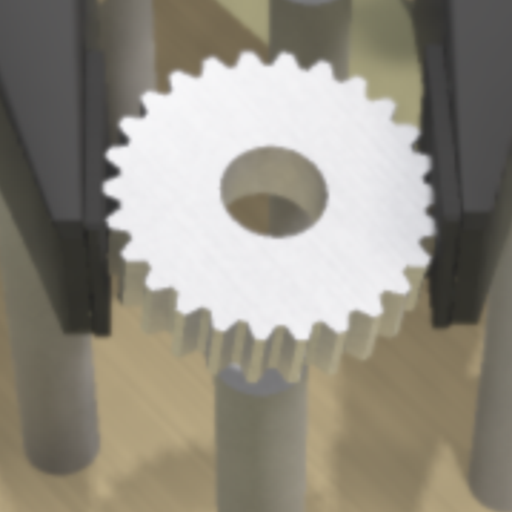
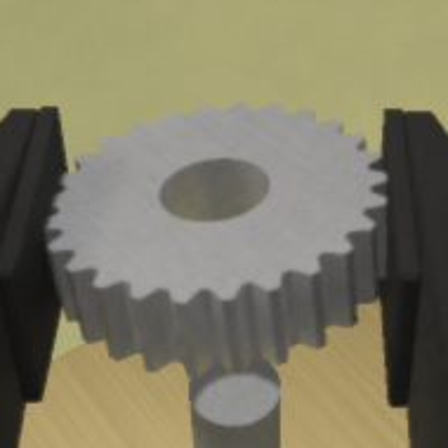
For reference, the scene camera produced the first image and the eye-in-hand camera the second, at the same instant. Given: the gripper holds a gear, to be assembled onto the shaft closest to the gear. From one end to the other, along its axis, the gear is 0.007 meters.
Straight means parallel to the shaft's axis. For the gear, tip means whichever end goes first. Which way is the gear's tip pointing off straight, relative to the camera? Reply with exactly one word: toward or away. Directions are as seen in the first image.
away
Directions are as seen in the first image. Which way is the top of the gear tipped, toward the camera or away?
toward
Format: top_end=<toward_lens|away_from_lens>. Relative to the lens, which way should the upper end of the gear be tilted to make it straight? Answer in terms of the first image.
top_end=away_from_lens
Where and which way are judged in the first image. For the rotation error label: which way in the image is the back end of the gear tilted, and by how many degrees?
Right, 5°
